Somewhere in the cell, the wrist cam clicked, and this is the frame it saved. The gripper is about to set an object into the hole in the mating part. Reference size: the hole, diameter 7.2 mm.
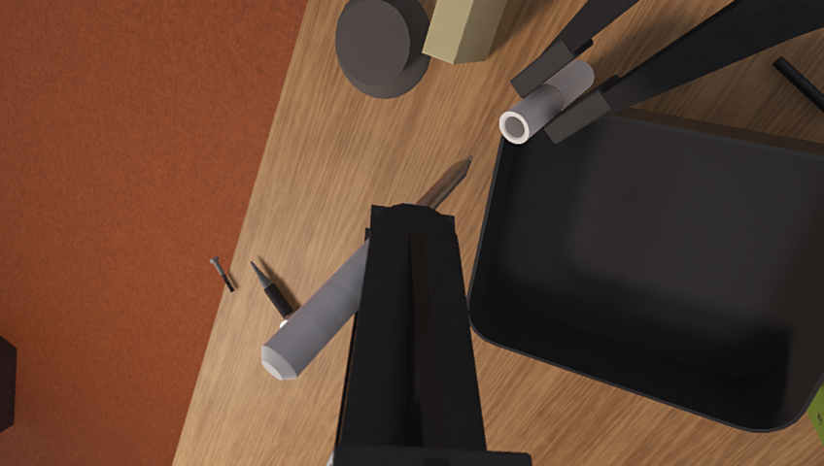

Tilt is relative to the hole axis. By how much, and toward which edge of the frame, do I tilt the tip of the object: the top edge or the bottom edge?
6.1° toward the bottom edge

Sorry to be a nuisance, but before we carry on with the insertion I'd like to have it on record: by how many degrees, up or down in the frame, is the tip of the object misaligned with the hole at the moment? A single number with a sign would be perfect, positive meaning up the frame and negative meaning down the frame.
+6.1°

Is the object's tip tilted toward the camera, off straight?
No.

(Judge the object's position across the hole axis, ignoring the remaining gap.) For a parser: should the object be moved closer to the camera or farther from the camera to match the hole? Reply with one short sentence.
It should be moved farther from the camera.

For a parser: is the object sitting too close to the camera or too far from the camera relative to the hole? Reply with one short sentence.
It is too close to the camera.

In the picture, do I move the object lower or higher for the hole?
Move it lower in the picture.
